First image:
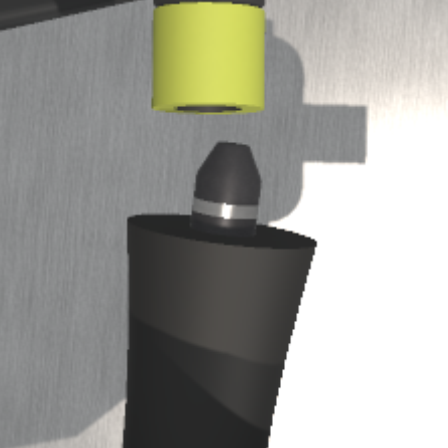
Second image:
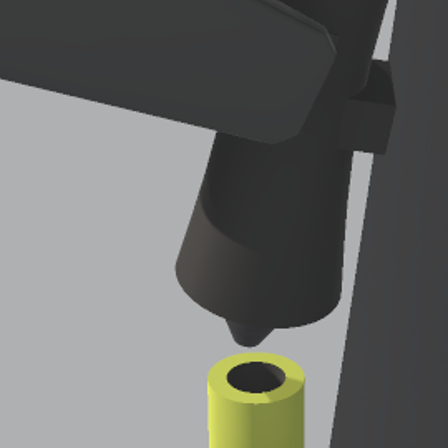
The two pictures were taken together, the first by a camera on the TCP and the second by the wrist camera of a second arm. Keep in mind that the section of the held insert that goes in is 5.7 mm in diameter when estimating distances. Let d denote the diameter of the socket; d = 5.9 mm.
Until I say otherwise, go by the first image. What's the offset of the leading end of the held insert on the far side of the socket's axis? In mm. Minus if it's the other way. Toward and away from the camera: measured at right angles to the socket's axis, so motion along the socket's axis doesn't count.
-0.9
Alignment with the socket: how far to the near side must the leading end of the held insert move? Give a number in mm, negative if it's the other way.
-0.9
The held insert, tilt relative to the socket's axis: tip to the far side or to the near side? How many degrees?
near side, 9.5°
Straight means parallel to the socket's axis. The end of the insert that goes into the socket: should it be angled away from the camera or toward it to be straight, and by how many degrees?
Away from the camera, 9.5°
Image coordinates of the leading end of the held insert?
(233, 144)
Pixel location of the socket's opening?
(208, 108)
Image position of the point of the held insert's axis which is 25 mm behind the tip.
(197, 429)
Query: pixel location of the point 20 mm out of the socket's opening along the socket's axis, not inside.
(205, 341)
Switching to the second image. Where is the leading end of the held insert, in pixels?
(246, 338)
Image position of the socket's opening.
(256, 377)
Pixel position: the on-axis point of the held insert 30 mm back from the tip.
(298, 73)
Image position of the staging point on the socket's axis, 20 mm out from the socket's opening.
(254, 194)
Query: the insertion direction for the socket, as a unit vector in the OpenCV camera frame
[0.01, 0.92, 0.39]
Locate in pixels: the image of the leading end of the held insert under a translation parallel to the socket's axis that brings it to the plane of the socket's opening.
(247, 365)
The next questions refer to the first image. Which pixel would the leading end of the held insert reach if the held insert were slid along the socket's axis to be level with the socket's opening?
(233, 107)
